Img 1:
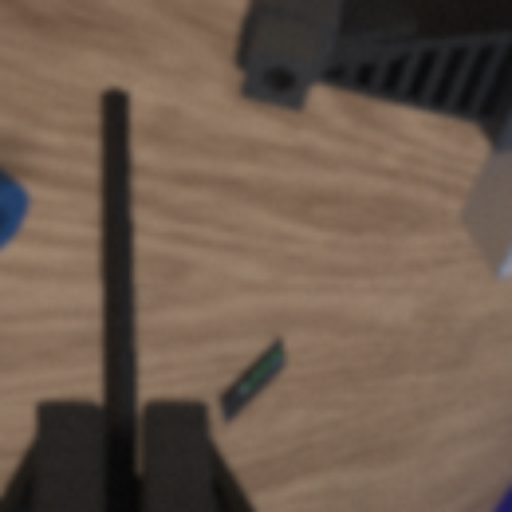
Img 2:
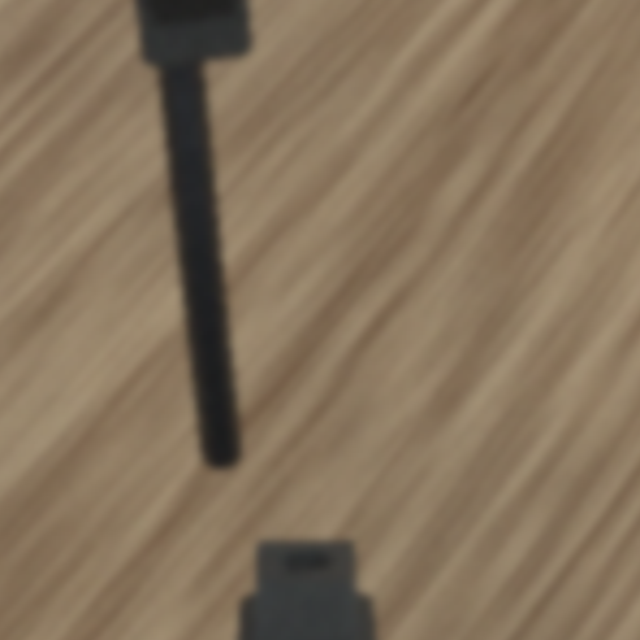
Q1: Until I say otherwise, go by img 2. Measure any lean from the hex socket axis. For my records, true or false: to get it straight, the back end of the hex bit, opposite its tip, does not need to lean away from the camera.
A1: False
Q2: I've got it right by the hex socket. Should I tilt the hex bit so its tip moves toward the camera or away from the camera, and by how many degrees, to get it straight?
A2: Tip toward the camera, 14.2°
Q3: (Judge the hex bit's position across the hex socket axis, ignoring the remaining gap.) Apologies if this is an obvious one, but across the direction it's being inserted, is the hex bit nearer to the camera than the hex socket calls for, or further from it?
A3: further
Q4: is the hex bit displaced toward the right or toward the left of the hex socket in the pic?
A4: toward the left
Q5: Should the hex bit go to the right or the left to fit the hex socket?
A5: It should go to the right.
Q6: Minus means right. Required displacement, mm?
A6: -6.6 mm
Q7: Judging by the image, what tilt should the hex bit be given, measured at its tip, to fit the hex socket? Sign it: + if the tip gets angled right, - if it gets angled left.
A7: -3.3°
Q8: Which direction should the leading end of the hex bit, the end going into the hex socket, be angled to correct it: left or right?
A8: left
